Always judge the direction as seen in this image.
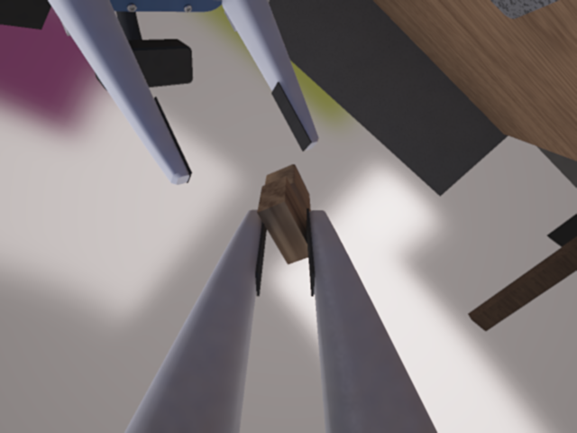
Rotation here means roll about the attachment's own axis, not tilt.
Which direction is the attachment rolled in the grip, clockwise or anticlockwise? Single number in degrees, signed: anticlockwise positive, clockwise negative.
25
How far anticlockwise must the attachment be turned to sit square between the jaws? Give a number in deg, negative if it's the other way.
-25
